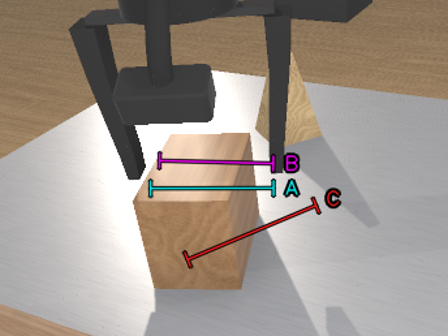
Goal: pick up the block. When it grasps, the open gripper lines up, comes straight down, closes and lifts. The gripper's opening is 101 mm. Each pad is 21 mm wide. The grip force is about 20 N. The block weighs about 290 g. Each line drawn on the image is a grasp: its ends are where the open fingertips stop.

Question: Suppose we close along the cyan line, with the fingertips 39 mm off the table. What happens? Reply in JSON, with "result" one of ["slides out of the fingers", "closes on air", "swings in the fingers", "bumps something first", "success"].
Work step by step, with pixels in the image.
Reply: Open fingertips: (150, 188) and (273, 188)
Way in: clear.
The fingers overlap it by 39 mm from their tips.
Width at the pads: 64 mm
Once gripped, the pads press on it head-on.
Weight: about 290 g
Center of mass: (203, 208), 28 mm horizontally from the middle of where it's gripped
The pads can hold that.
Answer: {"result": "success"}
